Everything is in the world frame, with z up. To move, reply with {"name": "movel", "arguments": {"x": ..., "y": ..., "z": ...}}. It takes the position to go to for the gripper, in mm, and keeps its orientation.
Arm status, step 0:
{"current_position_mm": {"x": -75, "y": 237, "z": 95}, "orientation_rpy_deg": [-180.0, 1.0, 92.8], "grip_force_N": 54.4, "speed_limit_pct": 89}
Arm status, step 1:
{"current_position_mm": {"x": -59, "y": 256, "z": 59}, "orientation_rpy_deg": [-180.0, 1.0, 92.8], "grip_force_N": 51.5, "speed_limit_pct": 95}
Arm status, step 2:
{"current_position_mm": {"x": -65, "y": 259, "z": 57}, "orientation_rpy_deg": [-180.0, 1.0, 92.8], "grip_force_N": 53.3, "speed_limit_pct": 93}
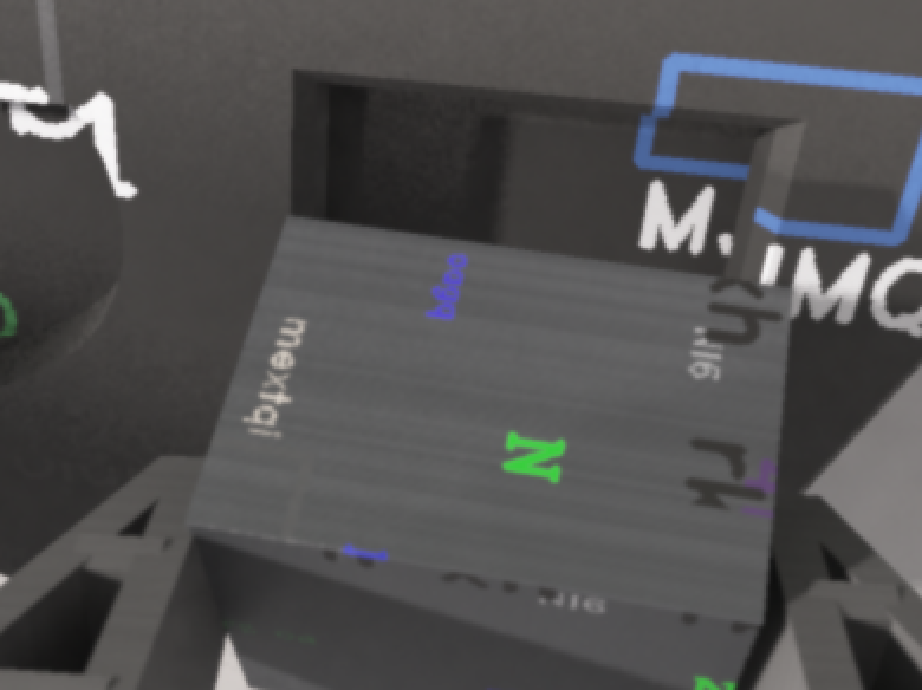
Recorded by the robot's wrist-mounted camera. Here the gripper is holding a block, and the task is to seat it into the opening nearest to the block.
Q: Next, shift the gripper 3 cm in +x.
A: {"name": "movel", "arguments": {"x": -35, "y": 259, "z": 57}}
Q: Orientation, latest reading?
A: [-180.0, 1.0, 92.8]
